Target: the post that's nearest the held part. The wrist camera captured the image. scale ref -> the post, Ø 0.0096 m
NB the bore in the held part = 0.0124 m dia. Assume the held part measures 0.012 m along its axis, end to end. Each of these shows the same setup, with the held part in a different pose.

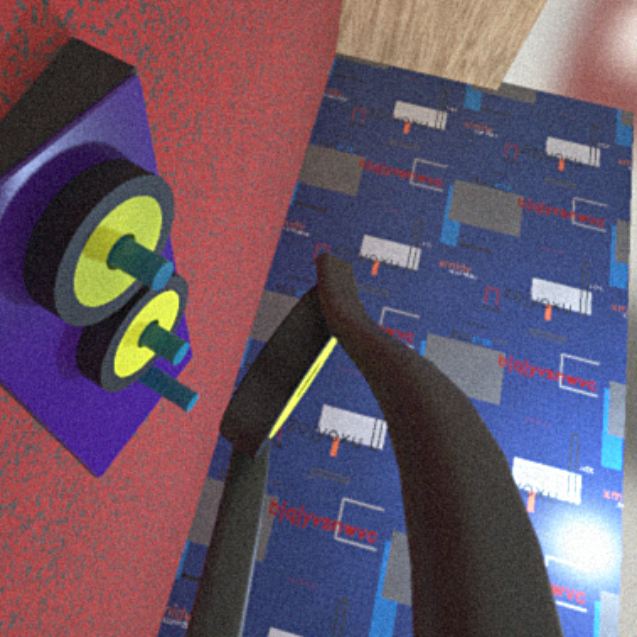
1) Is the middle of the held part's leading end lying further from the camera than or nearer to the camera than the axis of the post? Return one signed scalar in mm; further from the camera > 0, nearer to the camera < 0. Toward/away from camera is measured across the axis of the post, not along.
2
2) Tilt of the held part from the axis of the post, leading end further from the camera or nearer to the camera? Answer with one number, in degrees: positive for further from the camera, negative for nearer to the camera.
-2.5
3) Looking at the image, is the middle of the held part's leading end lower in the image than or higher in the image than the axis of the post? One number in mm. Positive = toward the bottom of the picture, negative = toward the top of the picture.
3
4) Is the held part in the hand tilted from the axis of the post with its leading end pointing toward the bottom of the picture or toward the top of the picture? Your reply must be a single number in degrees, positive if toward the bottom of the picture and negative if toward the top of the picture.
-4.5
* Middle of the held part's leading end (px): (273, 354)
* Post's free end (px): (163, 276)
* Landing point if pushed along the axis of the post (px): (159, 287)

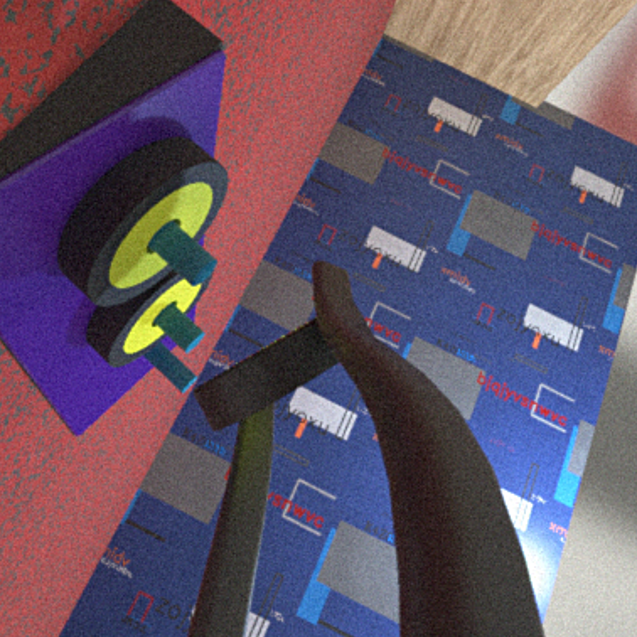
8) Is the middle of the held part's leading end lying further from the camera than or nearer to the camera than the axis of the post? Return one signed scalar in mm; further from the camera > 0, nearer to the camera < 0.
10
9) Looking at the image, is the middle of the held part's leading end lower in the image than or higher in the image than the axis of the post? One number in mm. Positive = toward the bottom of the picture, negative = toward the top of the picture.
1
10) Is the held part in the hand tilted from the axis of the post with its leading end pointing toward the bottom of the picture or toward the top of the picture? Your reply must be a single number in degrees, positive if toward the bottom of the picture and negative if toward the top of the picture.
-18.3
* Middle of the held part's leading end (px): (273, 342)
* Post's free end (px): (204, 273)
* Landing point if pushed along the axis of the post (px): (208, 283)

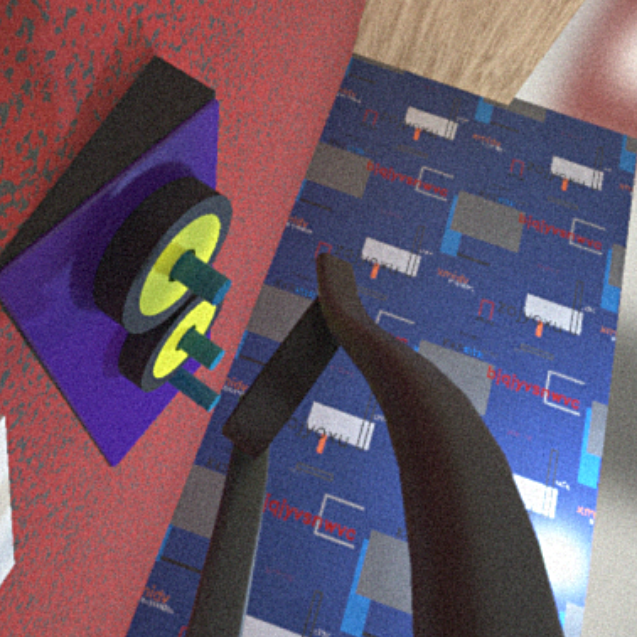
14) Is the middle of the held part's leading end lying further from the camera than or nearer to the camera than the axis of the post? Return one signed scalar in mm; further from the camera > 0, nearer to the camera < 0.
-8
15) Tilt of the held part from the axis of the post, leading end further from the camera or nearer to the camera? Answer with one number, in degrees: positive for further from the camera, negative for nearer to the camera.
-5.0
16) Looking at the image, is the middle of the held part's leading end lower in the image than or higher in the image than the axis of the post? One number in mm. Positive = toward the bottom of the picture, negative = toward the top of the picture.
6
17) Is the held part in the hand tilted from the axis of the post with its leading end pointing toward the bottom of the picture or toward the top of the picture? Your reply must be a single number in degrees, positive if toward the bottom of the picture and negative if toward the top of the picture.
-2.0
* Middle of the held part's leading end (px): (276, 355)
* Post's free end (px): (222, 293)
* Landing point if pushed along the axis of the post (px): (204, 304)

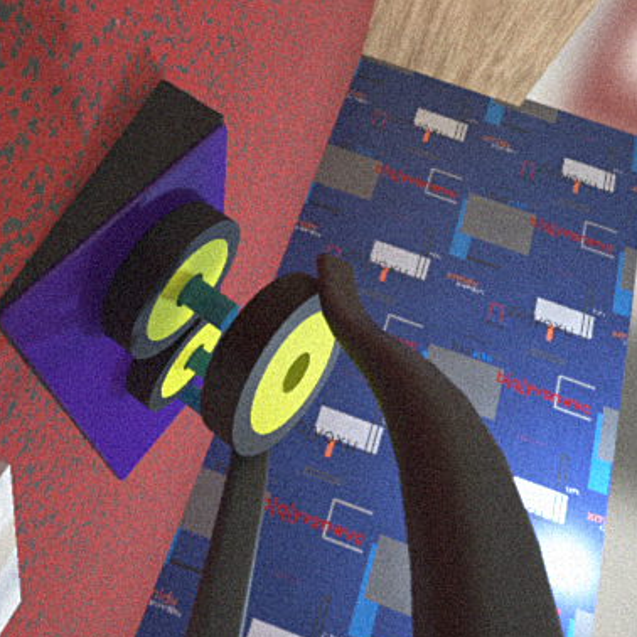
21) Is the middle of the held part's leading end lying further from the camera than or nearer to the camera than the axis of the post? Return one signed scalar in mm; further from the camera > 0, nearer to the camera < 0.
-7
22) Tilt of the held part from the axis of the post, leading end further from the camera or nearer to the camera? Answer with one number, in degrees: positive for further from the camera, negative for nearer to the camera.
16.4
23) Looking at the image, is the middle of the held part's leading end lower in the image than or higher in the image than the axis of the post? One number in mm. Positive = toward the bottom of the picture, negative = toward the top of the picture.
2
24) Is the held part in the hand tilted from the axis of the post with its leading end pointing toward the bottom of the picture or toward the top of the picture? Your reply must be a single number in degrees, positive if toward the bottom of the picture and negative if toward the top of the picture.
2.5
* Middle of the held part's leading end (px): (263, 351)
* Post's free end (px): (230, 318)
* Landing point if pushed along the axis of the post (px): (220, 320)

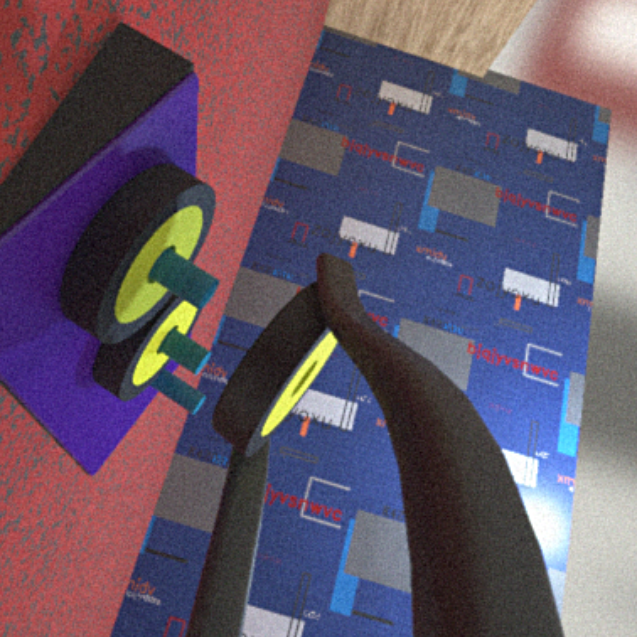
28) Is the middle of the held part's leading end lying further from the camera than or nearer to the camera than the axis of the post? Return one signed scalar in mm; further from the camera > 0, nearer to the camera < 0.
9
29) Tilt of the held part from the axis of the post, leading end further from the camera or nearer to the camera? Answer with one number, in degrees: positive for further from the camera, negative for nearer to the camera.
7.0
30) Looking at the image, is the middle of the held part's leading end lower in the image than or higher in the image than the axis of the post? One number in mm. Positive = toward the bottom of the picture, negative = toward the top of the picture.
4
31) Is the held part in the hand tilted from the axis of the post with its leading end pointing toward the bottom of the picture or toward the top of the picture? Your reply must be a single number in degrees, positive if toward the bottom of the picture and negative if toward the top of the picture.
-4.3
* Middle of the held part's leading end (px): (270, 352)
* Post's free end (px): (209, 294)
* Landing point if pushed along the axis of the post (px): (206, 311)

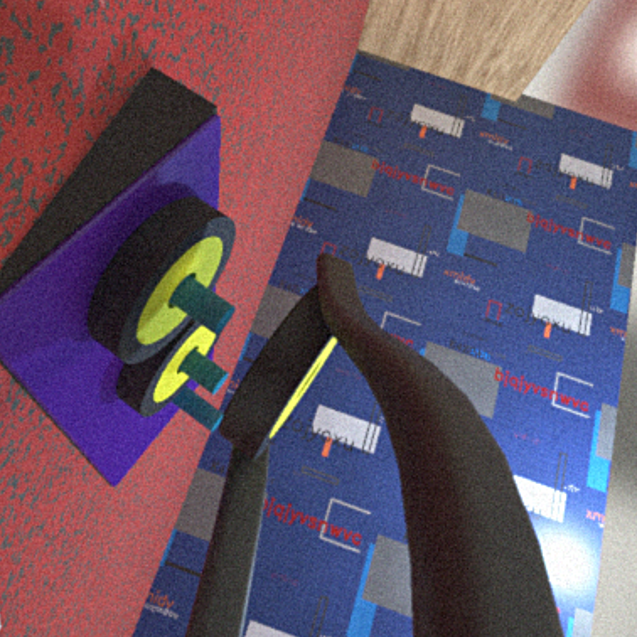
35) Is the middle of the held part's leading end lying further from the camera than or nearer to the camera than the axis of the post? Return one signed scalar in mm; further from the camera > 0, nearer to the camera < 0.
0
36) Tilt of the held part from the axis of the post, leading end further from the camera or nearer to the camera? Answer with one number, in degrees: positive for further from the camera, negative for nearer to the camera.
0.0
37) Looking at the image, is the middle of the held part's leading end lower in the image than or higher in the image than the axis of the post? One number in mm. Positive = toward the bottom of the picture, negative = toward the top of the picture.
0
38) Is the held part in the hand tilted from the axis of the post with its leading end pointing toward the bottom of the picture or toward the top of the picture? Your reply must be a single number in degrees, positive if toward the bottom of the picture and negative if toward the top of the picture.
0.0
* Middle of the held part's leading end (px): (273, 354)
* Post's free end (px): (225, 320)
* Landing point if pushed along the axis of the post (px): (225, 320)

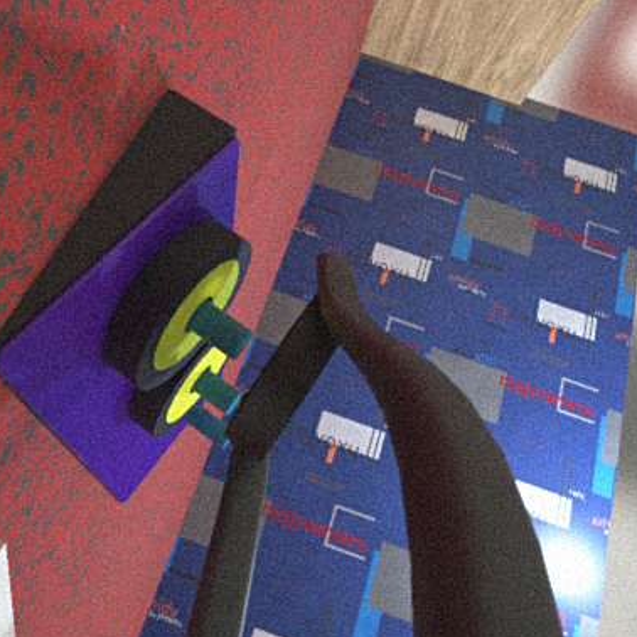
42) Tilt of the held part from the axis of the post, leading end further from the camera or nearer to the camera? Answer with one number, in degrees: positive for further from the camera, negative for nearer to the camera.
-4.4
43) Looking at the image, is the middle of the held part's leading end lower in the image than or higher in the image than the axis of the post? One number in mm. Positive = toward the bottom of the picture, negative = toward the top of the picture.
-3
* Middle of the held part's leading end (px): (276, 356)
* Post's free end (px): (243, 346)
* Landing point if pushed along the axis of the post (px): (249, 337)

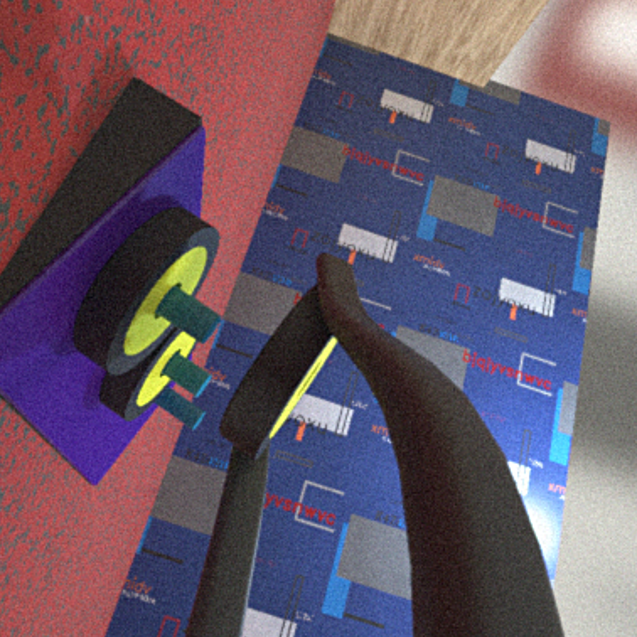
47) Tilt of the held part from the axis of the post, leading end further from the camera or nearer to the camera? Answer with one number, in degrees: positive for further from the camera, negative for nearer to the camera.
3.7
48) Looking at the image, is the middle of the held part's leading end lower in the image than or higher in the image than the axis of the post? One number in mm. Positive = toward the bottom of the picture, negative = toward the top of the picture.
-4
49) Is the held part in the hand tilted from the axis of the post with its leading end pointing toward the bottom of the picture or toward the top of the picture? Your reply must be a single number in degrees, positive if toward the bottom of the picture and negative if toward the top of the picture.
-1.3
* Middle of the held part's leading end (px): (273, 354)
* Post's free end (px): (211, 330)
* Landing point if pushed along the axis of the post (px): (218, 317)
